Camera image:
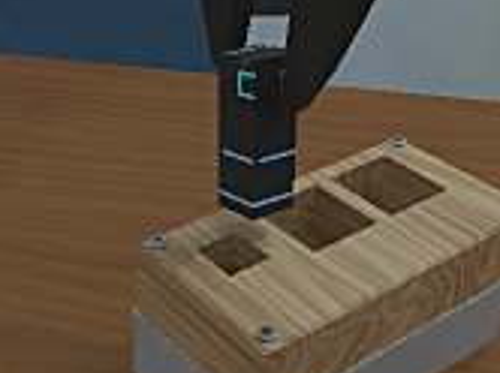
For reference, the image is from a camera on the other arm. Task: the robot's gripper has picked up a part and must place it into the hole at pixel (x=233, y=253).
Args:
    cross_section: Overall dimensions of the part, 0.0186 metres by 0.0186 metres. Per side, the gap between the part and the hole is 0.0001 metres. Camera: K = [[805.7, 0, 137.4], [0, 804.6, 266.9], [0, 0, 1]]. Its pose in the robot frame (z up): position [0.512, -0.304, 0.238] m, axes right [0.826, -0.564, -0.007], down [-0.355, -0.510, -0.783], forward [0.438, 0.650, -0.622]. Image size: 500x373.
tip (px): (255, 206)
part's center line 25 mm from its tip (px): (257, 138)
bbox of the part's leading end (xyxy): [218, 192, 293, 220]
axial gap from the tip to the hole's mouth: 10.2 mm
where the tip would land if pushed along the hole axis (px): (253, 229)
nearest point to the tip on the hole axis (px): (235, 229)
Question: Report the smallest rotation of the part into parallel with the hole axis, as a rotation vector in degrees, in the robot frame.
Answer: [11, -5, 0]
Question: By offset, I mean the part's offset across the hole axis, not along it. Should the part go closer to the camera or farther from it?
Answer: Closer
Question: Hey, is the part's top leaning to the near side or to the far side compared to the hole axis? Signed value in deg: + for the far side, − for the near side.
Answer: 12
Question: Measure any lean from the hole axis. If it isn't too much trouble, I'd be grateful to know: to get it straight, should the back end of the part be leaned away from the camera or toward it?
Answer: Toward
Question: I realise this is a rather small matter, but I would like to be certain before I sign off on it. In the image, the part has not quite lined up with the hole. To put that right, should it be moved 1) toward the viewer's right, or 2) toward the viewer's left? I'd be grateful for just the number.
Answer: 2
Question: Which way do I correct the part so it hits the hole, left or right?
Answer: left
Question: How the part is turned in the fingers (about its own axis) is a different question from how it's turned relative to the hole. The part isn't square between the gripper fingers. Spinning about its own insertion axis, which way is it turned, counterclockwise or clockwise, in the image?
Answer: clockwise
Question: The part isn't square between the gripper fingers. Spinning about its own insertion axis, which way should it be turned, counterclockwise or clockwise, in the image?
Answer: counterclockwise
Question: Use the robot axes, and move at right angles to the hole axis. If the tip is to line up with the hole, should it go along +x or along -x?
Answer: -x
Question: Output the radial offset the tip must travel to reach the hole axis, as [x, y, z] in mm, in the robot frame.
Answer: [-15.1, -6.9, 0.0]
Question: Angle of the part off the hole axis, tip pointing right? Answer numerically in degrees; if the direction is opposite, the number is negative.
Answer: 4
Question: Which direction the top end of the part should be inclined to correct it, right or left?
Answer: It should be inclined to the right.
